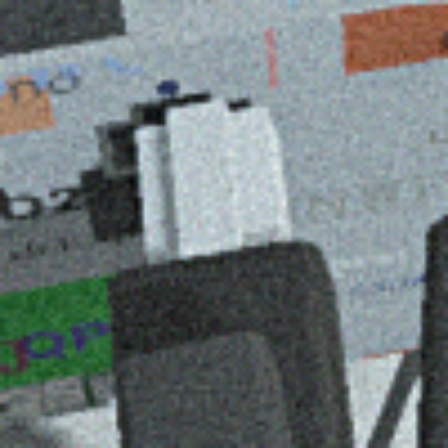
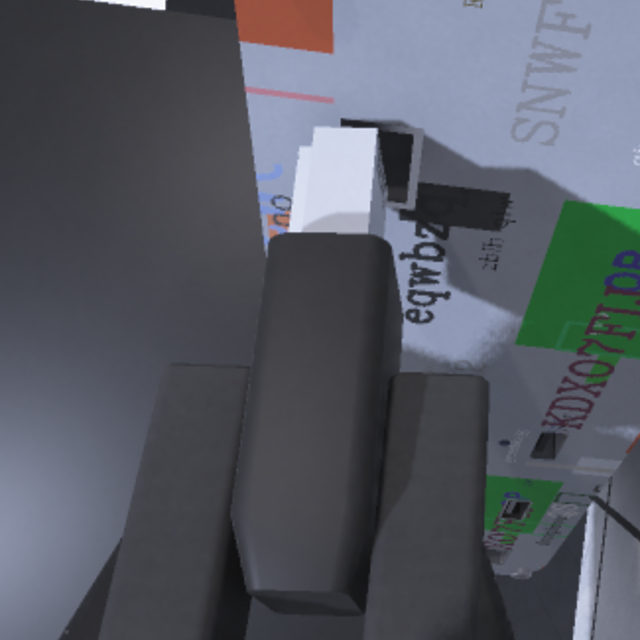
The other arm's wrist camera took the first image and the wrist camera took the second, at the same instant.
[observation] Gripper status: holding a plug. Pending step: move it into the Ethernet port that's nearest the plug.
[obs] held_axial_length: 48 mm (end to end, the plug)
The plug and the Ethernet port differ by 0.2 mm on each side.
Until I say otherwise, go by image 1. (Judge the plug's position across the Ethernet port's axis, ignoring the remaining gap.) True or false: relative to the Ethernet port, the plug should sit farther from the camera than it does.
True
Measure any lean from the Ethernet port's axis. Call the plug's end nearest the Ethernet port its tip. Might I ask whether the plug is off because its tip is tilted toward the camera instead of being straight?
Yes
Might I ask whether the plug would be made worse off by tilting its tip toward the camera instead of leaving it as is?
Yes
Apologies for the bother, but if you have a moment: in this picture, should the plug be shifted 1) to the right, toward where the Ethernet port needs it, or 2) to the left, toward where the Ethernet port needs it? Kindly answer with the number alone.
2
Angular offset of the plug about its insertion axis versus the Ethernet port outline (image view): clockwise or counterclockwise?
counterclockwise
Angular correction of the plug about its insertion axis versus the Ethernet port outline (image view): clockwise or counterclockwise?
clockwise
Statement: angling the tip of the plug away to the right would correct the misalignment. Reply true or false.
false
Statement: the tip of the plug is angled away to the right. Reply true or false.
true
